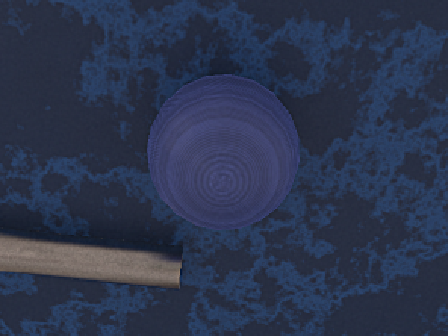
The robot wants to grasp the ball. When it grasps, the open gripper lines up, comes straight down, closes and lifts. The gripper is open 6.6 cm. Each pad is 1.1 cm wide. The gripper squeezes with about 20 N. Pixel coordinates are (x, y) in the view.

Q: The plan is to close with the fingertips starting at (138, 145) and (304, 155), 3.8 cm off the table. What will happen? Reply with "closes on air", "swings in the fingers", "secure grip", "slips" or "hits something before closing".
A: secure grip
